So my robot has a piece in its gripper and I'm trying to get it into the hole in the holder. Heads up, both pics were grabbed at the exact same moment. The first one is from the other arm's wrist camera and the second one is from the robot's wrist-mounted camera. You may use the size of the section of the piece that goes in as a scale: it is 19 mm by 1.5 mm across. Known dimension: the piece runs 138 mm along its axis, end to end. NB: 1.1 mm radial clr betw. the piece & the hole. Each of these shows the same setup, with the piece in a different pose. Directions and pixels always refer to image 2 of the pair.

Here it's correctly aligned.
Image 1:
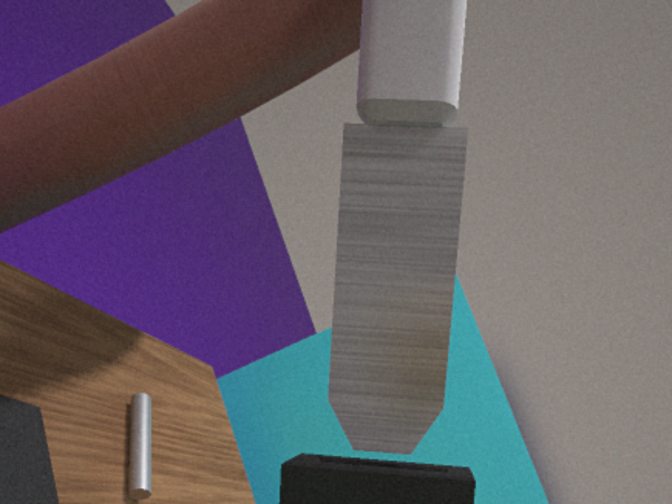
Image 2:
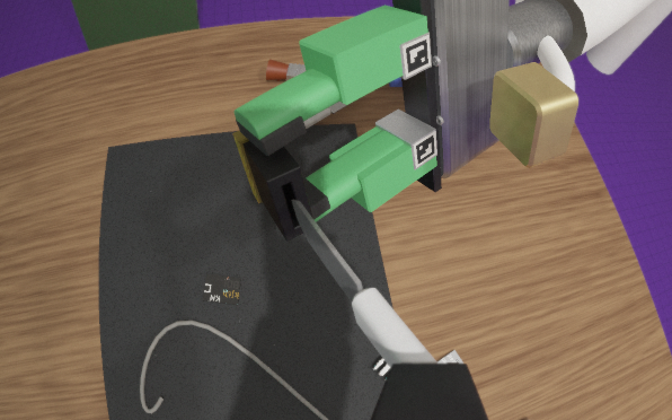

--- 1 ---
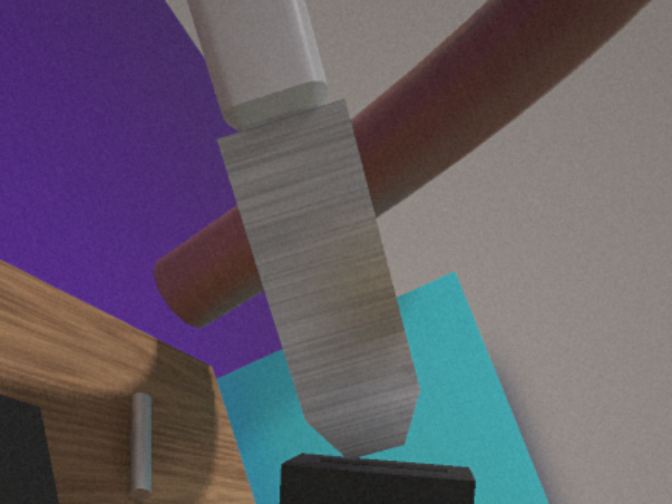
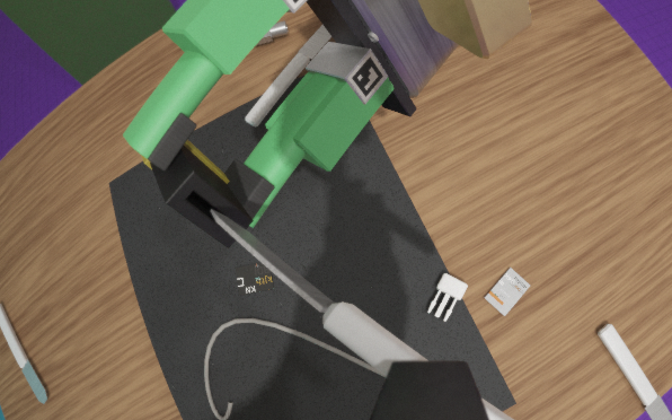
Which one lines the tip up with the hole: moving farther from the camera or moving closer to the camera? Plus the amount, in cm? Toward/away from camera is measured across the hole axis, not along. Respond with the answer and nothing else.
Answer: 0.03 cm closer
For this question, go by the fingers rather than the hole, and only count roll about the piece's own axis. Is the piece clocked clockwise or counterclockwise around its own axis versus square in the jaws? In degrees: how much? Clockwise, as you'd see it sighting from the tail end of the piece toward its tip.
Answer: 28.2° counterclockwise
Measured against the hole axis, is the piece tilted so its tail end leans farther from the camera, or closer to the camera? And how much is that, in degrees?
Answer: 16.3° farther
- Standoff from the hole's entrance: 0.22 cm

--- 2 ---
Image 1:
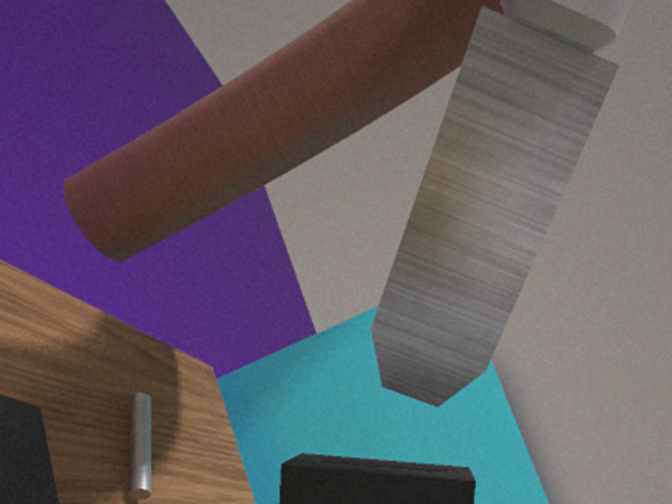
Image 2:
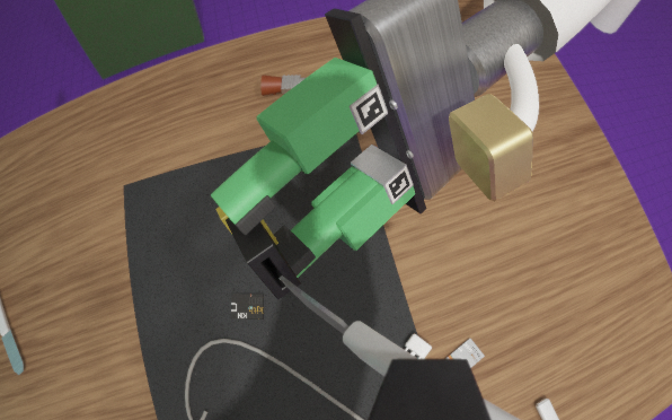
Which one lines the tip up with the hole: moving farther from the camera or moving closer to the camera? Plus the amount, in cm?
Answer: 0.41 cm farther
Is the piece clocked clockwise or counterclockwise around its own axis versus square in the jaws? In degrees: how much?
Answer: 13.1° counterclockwise
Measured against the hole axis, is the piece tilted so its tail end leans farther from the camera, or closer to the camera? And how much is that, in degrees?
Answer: 18.2° closer
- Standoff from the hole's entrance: 1.16 cm

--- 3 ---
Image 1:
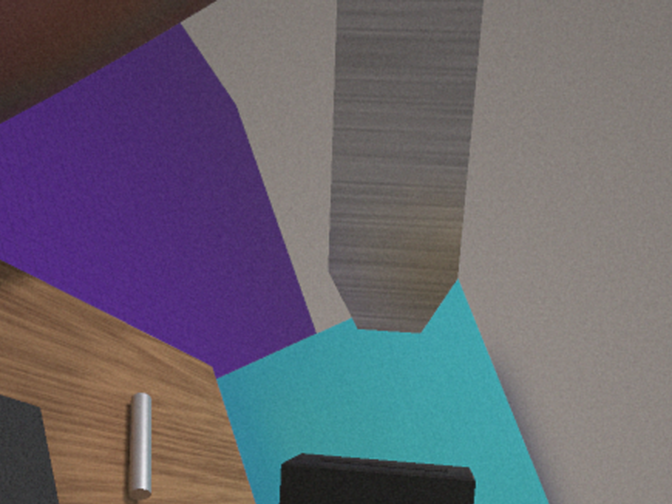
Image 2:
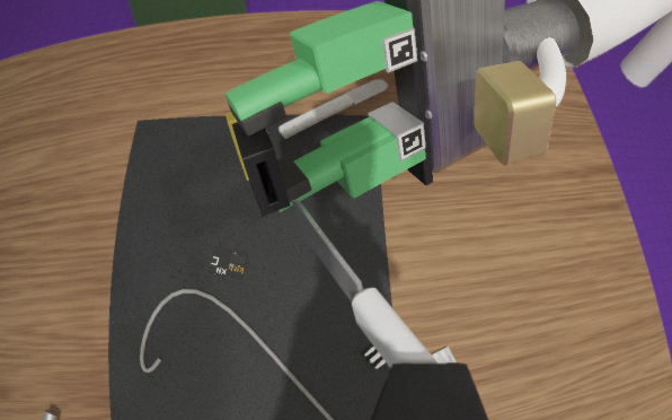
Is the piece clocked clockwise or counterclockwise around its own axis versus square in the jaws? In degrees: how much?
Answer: 0.0°
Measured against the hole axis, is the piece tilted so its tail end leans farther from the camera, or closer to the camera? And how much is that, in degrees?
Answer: 0.5° farther
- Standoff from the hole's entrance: 2.12 cm
